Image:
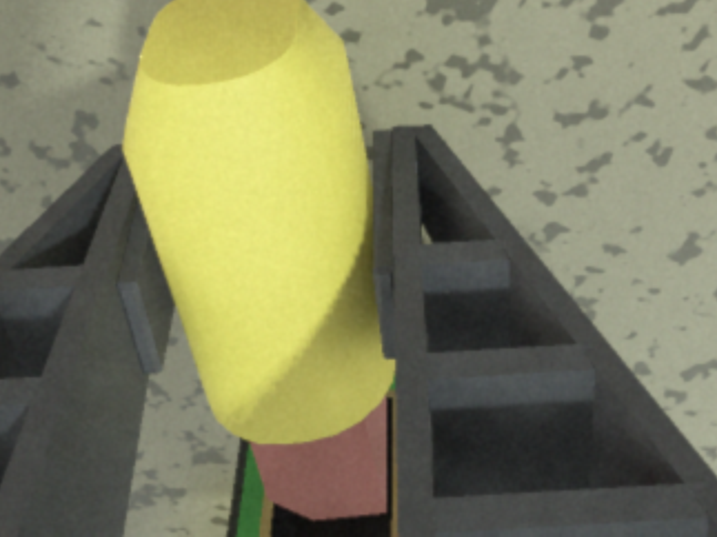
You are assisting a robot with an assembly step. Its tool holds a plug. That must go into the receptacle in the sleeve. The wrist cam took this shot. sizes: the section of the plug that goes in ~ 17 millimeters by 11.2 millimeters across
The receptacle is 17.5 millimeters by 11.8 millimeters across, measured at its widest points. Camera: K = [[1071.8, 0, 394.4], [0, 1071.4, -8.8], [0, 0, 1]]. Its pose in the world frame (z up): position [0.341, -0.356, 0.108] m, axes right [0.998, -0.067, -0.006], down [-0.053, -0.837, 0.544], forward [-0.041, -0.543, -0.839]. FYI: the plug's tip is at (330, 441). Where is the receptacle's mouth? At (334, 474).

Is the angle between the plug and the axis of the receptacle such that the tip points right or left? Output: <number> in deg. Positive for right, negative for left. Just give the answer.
4

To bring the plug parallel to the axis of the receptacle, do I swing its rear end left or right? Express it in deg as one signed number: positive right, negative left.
4

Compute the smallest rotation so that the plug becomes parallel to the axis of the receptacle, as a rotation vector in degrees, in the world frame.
[3, 0, -4]

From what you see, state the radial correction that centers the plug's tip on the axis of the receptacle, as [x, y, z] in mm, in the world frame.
[0.0, 0.0, 0.9]

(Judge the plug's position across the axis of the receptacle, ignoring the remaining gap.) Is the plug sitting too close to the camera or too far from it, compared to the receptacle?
Too far

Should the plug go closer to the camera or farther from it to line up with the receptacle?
Closer

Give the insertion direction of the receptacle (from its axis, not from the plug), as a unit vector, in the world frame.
[0.00, -1.00, 0.00]

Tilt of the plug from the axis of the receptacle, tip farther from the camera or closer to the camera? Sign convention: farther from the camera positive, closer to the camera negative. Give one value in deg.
-4

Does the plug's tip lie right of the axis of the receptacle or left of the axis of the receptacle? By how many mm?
0 mm
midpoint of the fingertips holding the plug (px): (278, 178)
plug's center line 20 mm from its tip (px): (291, 294)
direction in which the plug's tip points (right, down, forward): [0.14, 0.86, 0.49]
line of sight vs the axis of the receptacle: 33°
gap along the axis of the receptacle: 4 mm
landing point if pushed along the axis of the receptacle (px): (334, 466)
